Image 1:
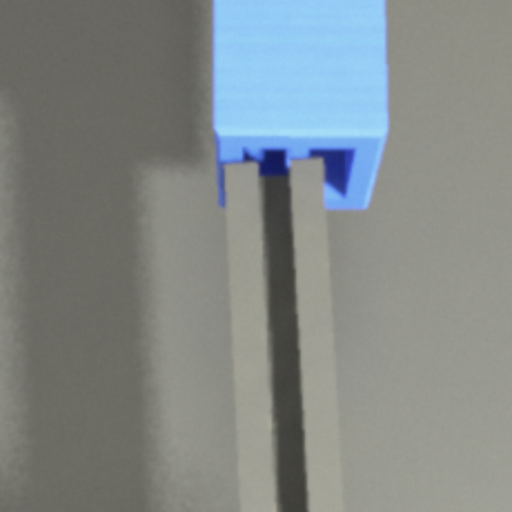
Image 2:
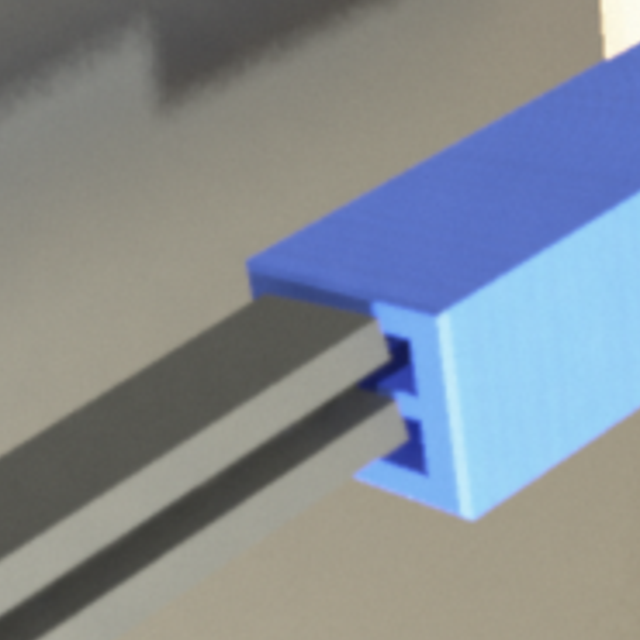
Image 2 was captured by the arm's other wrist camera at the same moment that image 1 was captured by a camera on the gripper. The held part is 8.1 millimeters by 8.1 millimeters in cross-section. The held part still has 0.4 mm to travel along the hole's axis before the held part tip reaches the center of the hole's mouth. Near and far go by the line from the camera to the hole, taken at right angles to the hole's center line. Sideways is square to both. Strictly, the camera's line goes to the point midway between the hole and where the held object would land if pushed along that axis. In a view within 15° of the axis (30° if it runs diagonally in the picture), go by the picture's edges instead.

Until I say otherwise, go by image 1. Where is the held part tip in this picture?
(274, 180)
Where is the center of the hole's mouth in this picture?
(296, 174)
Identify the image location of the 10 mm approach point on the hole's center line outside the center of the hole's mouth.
(297, 286)
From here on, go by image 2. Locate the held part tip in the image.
(338, 362)
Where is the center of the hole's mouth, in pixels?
(350, 387)
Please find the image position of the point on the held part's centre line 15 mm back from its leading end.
(153, 481)
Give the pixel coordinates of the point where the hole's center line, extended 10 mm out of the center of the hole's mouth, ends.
(231, 461)
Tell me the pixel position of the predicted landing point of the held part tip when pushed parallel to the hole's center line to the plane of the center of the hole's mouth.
(342, 359)
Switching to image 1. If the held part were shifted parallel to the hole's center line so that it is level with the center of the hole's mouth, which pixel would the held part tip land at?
(274, 176)
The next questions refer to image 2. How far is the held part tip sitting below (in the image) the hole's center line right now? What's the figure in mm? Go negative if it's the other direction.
-2
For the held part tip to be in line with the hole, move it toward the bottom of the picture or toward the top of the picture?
Down
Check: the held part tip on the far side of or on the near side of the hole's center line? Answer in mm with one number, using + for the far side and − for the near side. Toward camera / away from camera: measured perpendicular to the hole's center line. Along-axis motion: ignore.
-1
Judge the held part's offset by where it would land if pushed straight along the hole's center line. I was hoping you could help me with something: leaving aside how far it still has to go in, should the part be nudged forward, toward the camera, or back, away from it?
back
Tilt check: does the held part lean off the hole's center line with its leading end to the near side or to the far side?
Near side
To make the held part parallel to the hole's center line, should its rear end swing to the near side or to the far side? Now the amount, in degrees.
2 degrees to the near side
